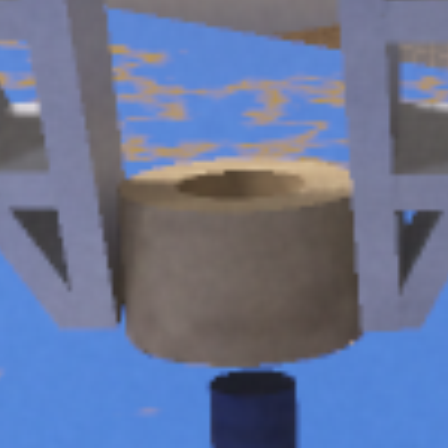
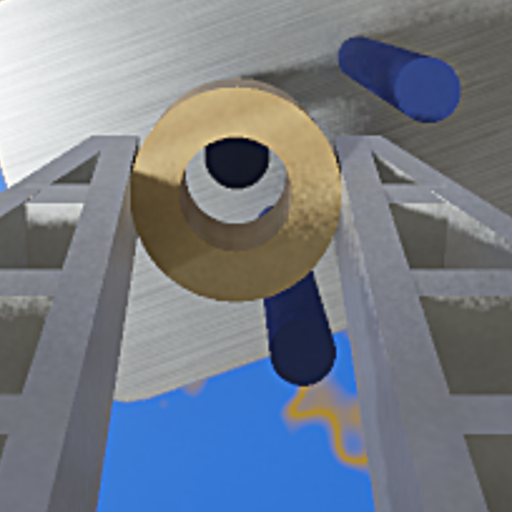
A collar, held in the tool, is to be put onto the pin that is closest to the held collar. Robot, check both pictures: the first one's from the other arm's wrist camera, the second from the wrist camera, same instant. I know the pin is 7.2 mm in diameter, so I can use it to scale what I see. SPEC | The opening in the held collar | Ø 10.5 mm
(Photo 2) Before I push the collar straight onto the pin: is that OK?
Yes. It's lined up and straight, so push it straight on.
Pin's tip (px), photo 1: (252, 382)
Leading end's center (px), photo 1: (247, 333)
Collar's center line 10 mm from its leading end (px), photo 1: (242, 213)
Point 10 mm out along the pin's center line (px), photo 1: (248, 266)
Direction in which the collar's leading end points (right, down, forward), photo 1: [0.00, 0.94, 0.33]
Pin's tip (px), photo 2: (236, 155)
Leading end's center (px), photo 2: (235, 172)
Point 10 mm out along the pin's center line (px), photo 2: (237, 171)
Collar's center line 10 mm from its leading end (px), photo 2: (235, 189)
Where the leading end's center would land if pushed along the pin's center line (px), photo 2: (235, 165)
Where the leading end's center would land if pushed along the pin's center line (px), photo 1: (249, 386)
